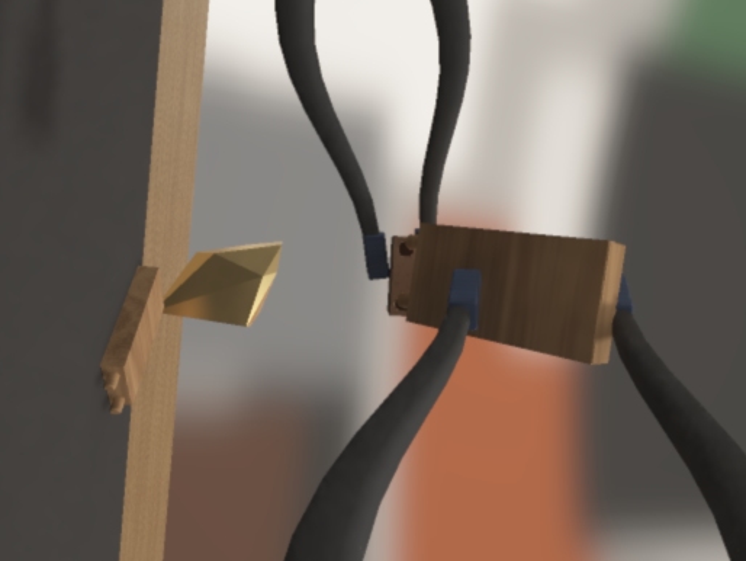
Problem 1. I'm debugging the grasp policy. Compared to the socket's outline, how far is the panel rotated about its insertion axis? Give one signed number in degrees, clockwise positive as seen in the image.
5°

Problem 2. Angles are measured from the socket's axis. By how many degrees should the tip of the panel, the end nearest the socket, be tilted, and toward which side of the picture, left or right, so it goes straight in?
40° to the right

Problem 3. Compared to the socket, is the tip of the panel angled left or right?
Left.

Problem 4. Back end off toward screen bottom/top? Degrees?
Toward screen bottom, 5°

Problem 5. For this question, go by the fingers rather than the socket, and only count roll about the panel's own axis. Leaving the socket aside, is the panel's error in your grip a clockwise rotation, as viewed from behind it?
Yes

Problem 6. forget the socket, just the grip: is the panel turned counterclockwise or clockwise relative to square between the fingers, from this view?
clockwise

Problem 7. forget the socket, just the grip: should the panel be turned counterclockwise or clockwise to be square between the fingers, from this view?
counterclockwise

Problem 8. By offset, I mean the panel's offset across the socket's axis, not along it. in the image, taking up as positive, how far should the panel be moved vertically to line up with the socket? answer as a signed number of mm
-2.7 mm
